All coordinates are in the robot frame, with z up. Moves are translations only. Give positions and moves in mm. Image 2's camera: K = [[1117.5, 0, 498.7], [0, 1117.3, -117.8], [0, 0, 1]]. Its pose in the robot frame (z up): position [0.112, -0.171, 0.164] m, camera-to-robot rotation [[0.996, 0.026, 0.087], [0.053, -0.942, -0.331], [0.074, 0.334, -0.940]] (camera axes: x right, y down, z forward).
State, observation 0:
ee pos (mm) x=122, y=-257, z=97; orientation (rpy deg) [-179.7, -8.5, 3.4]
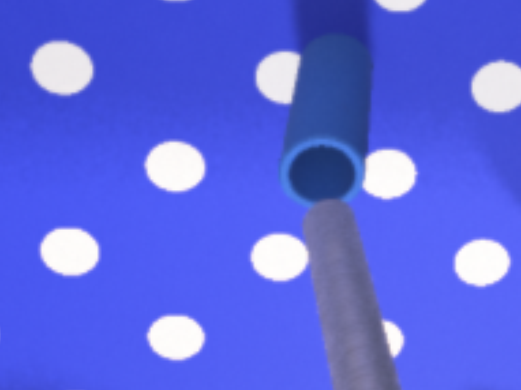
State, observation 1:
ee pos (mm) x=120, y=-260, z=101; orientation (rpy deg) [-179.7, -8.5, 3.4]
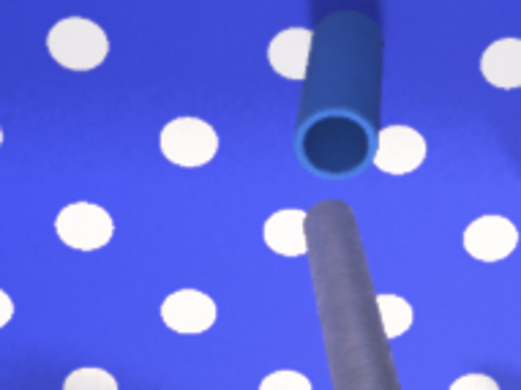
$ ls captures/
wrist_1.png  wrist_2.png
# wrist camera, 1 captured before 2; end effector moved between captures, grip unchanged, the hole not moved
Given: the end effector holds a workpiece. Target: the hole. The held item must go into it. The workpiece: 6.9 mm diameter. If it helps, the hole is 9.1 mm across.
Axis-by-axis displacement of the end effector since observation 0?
x=-2, y=-3, z=4
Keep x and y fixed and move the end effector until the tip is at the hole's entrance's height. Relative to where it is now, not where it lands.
x=0, y=0, z=-15
